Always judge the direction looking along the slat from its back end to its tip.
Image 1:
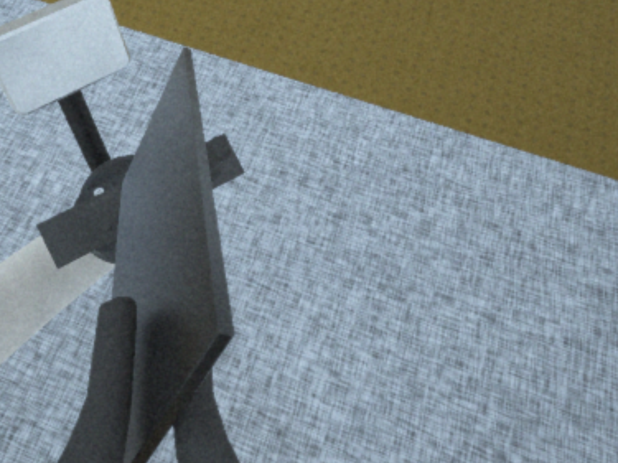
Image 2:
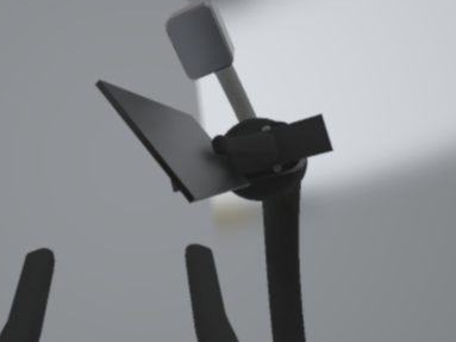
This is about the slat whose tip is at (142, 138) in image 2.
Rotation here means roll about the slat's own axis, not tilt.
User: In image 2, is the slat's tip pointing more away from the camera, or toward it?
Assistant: Toward
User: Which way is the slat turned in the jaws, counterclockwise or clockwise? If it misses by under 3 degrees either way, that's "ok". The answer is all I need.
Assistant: Clockwise
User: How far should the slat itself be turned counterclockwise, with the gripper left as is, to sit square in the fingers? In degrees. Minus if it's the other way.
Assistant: 25
